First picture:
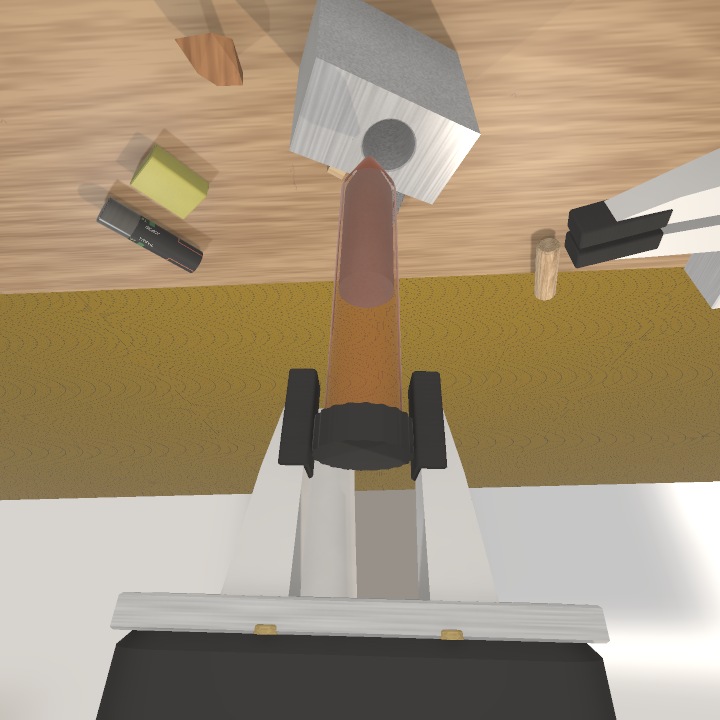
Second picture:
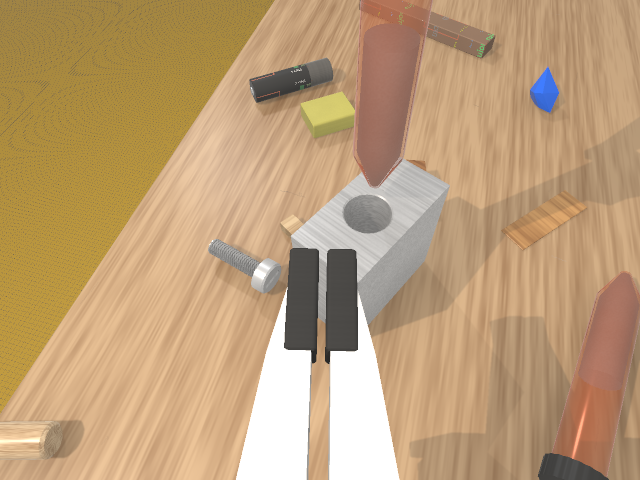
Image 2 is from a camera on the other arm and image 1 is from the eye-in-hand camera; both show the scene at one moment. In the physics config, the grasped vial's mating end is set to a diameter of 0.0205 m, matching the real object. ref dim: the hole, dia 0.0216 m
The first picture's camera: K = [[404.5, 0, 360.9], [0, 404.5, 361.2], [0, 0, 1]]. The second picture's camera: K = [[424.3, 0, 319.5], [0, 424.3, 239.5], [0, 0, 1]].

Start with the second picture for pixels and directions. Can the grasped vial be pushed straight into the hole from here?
No. Tilt the grasped vial's back end 2° closer to the camera, pivoting on its tip. Shift the grasped vial 2 mm left and 8 mm closer to the camera. Then guide it straight in.
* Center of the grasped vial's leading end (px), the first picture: (369, 162)
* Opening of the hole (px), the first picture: (388, 146)
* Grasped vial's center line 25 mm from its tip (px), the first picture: (368, 204)
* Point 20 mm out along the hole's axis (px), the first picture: (391, 178)
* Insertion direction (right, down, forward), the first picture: [-0.02, -0.86, 0.50]
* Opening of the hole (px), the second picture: (367, 212)
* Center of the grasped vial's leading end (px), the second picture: (374, 184)
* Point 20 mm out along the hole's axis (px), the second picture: (370, 182)
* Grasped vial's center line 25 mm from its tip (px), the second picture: (379, 139)
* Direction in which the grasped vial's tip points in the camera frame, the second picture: [0.02, 0.59, 0.81]
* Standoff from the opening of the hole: 10 mm
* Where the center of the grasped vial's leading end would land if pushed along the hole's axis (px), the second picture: (372, 198)
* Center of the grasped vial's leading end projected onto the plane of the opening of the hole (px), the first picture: (368, 146)
